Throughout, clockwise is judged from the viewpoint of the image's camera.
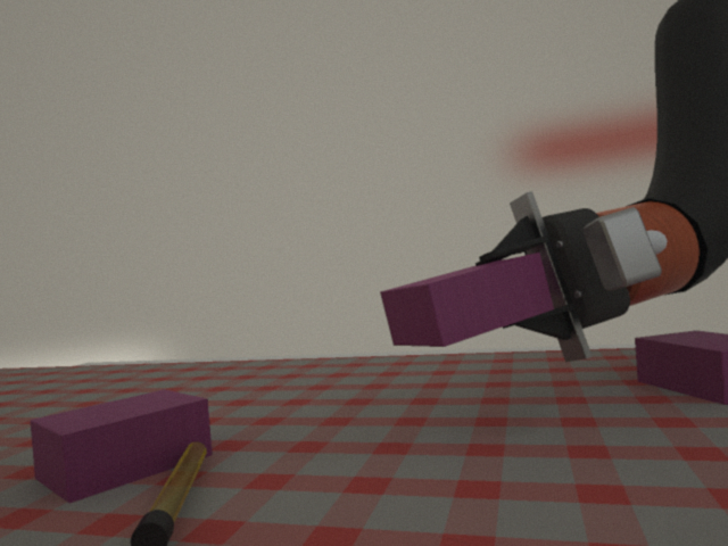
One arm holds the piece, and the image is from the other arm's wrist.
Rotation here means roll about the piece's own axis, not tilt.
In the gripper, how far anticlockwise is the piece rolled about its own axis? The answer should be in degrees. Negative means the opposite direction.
-9
